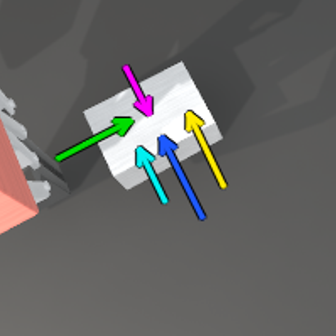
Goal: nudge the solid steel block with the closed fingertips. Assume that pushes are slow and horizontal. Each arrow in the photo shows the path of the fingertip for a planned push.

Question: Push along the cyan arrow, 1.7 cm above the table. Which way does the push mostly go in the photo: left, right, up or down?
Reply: up

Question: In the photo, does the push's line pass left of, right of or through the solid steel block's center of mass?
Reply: Left of it

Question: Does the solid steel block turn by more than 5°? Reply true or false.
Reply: true
